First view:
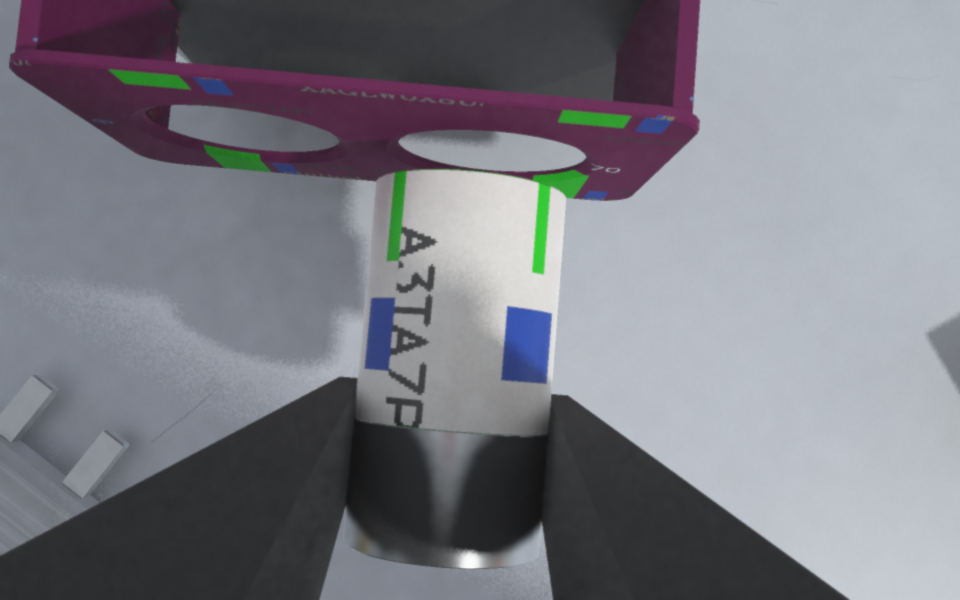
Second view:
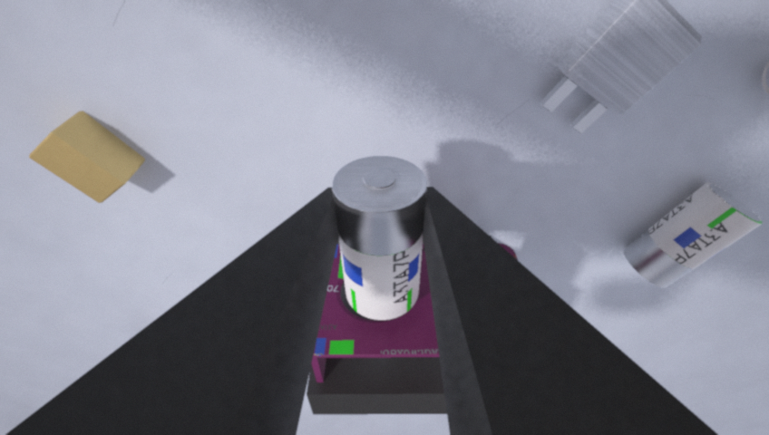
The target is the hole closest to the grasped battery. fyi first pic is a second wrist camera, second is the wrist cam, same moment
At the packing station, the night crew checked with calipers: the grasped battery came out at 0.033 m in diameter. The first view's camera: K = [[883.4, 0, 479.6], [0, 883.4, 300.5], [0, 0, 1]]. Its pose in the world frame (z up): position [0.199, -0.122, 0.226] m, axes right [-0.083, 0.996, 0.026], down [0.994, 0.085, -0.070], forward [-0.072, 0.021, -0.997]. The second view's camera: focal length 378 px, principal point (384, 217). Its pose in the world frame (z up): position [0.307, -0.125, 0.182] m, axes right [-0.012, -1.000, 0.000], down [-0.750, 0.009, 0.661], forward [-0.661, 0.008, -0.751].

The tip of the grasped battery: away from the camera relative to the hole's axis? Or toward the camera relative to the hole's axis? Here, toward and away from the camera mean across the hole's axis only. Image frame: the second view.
Toward

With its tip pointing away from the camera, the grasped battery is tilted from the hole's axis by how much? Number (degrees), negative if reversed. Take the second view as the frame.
1

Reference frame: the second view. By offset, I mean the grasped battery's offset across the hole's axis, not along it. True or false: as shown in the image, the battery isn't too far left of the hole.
True
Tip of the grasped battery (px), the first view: (471, 190)
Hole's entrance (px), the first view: (491, 159)
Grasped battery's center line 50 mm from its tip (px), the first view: (446, 481)
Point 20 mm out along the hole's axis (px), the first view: (482, 268)
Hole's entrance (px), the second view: (375, 288)
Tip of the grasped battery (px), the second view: (382, 289)
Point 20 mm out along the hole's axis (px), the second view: (374, 260)
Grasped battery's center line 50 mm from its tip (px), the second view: (380, 205)
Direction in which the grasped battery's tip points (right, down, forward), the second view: [0.01, 0.74, 0.67]
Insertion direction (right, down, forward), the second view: [0.01, 0.75, 0.66]
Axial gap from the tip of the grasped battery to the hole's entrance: 7.3 mm
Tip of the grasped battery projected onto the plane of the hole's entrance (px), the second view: (382, 298)
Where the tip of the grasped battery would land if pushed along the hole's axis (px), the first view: (474, 149)

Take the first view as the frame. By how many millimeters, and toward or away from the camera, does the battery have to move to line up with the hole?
6.2 mm away from the camera.
